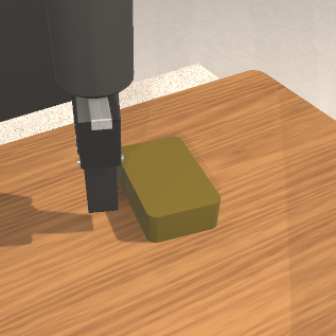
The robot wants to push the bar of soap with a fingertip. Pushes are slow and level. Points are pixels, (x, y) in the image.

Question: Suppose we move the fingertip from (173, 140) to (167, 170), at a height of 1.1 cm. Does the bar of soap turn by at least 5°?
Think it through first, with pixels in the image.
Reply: In the image, it goes mostly down.
The center of mass is at (165, 186).
The push's line passes through the center of mass.
Pushing down, through the center of mass, slides it with almost no turn.
Answer: No
